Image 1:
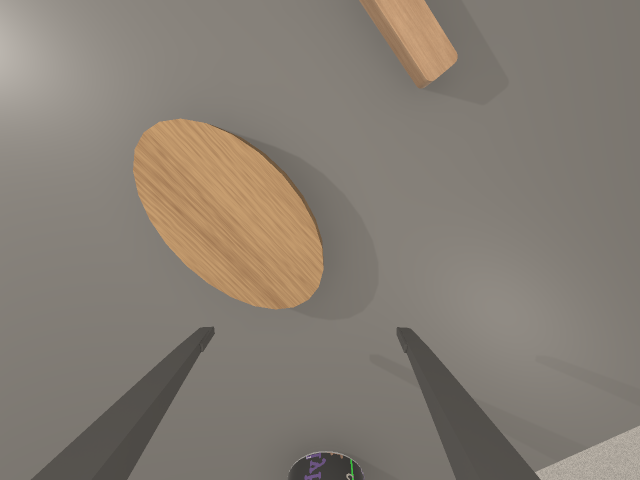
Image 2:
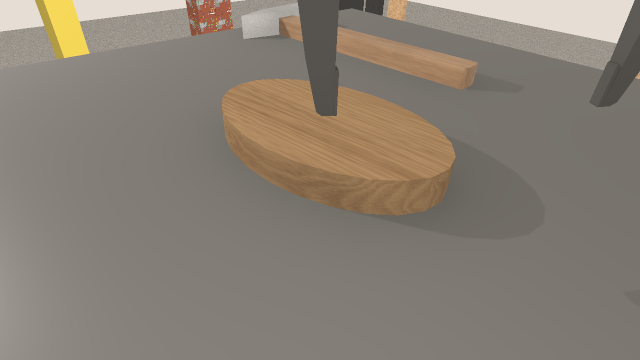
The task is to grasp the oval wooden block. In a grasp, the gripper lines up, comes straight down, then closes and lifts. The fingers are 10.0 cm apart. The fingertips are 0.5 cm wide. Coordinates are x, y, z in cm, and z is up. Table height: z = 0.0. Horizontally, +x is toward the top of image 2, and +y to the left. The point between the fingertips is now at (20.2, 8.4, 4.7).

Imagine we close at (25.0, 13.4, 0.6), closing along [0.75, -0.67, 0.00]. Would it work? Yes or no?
Yes
